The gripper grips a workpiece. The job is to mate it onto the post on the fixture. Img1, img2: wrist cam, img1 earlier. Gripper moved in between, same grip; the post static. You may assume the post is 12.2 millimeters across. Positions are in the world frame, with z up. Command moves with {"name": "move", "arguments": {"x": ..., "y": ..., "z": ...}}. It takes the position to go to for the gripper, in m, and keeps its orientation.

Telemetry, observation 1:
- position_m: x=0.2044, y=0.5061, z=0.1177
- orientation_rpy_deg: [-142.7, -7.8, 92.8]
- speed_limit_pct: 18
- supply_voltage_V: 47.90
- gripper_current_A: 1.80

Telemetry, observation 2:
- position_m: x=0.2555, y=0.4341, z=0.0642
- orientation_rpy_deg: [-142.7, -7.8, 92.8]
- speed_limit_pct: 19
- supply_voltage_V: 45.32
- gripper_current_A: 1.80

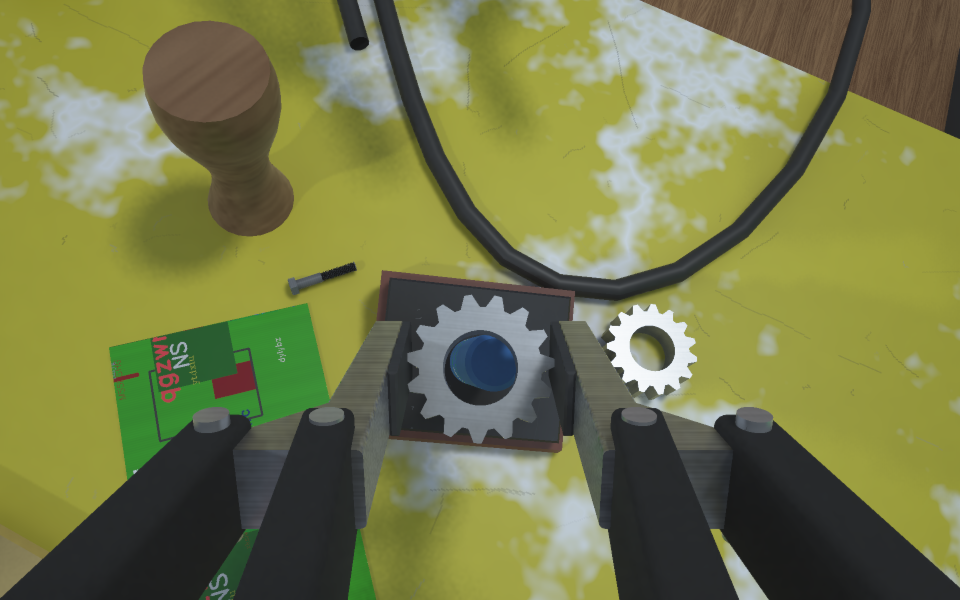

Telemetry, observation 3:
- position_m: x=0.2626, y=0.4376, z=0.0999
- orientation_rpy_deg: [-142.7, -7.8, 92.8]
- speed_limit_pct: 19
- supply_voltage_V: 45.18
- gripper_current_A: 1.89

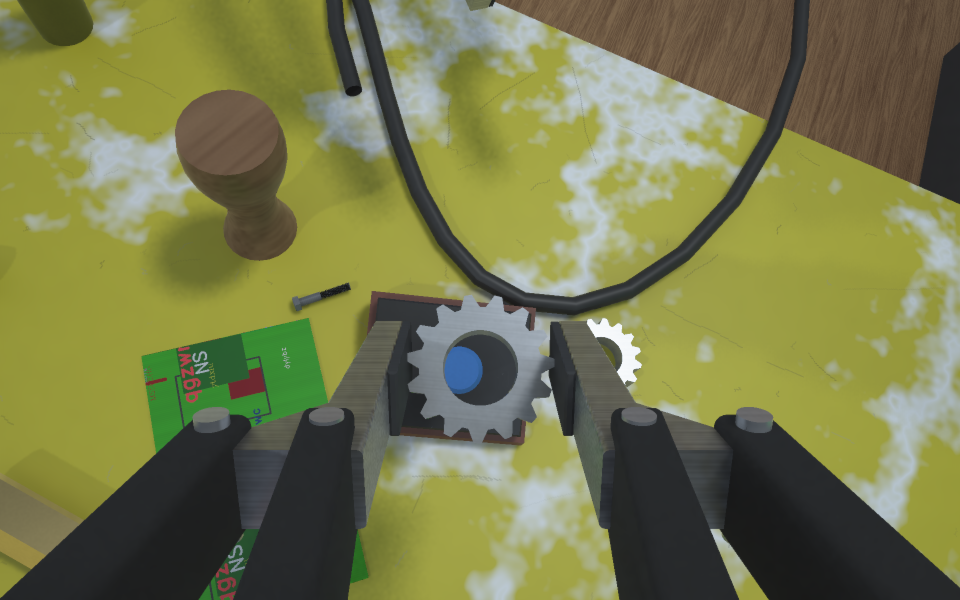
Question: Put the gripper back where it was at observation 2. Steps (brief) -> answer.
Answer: Now at x=0.2626, y=0.4376, z=0.0999
Move by x=-0.0071, y=-0.0035, z=-0.0357
x: 0.2626 - 0.0071 = 0.2555
y: 0.4376 - 0.0035 = 0.4341
z: 0.0999 - 0.0357 = 0.0642
Answer: {"name": "move", "arguments": {"x": 0.2555, "y": 0.4341, "z": 0.0642}}
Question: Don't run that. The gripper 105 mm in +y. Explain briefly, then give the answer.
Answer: Now at x=0.2626, y=0.4376, z=0.0999
Move by x=0.0000, y=0.1050, z=0.0000
x: 0.2626 + 0.0000 = 0.2626
y: 0.4376 + 0.1050 = 0.5426
z: 0.0999 + 0.0000 = 0.0999
Answer: {"name": "move", "arguments": {"x": 0.2626, "y": 0.5426, "z": 0.0999}}
